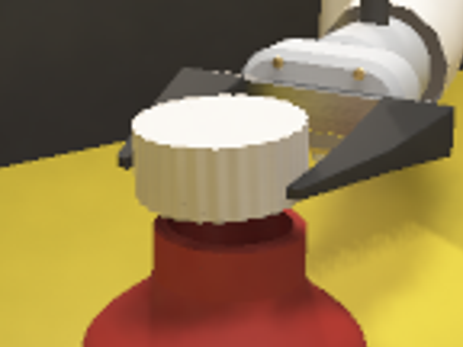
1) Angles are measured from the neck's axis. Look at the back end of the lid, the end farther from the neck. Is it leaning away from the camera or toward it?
Toward it
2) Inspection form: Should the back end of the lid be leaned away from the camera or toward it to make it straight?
The back end should be leaned 2.3° away from the camera.
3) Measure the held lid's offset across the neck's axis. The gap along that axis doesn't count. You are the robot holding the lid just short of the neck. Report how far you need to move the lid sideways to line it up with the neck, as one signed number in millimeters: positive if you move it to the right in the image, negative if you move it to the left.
+3.0 mm
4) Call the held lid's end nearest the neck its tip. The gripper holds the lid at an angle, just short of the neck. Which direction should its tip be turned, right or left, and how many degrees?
Left, 3.9 degrees
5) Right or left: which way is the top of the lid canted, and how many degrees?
Left, 3.9 degrees
